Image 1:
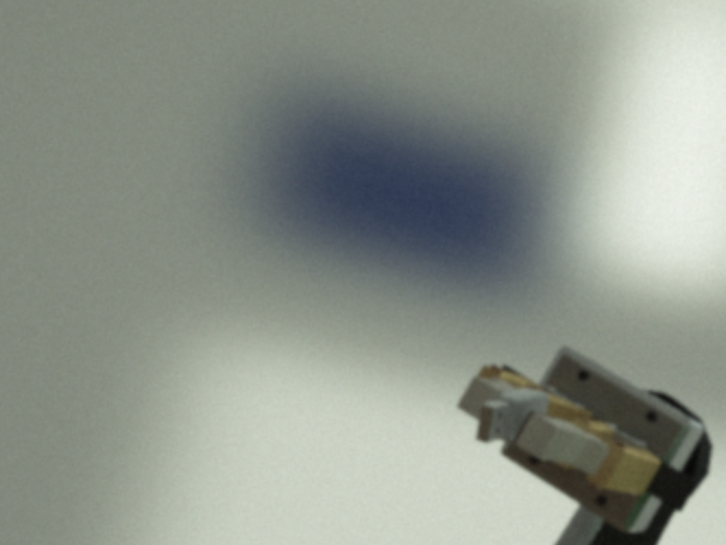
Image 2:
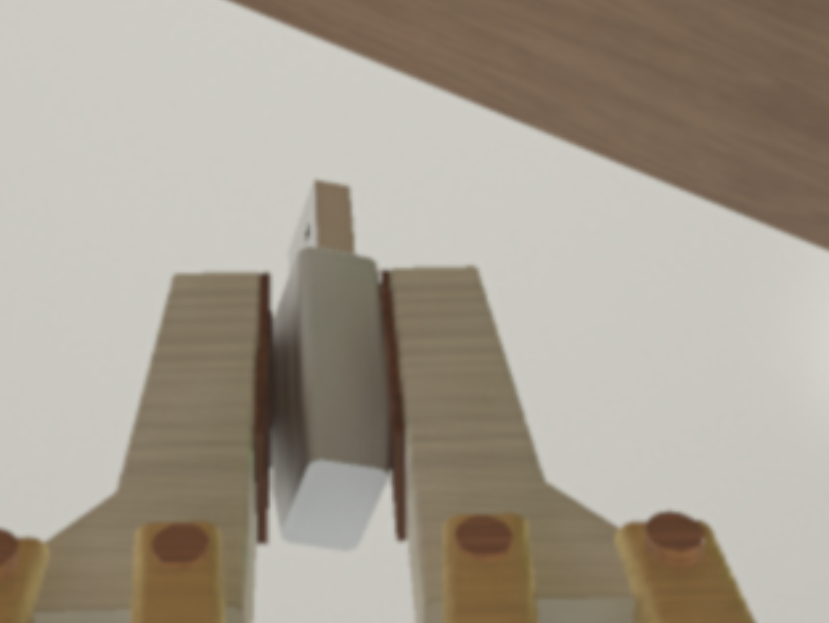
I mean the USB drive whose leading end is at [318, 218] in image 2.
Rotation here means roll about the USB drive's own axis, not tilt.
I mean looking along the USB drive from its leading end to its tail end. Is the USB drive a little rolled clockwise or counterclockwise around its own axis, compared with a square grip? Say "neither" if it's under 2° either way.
Counterclockwise

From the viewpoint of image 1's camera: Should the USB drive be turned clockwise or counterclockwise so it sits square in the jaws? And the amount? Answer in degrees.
17° clockwise

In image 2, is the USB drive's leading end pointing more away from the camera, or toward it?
Away

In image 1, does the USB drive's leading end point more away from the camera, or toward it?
Toward

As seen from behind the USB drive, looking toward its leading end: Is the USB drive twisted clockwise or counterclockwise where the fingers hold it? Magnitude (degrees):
17° clockwise

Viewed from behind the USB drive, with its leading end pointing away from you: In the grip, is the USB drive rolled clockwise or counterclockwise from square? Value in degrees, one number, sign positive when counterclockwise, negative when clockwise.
-17
